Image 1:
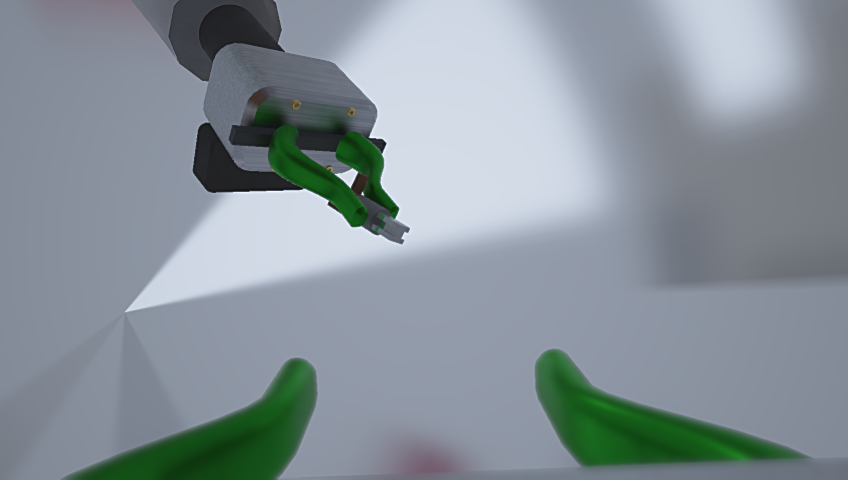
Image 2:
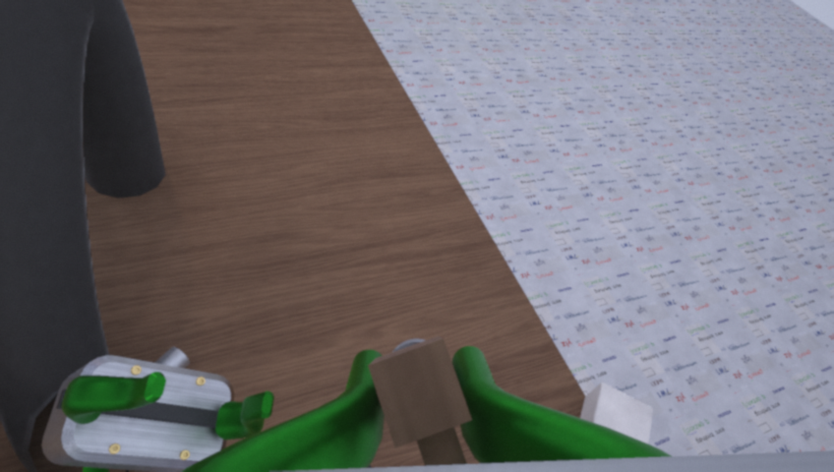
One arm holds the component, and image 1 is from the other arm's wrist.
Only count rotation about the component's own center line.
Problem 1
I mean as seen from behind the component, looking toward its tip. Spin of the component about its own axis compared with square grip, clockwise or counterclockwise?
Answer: counterclockwise
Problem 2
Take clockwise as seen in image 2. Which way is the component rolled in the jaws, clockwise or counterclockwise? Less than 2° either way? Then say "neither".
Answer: counterclockwise
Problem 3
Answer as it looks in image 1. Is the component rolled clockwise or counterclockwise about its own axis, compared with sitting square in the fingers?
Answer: clockwise
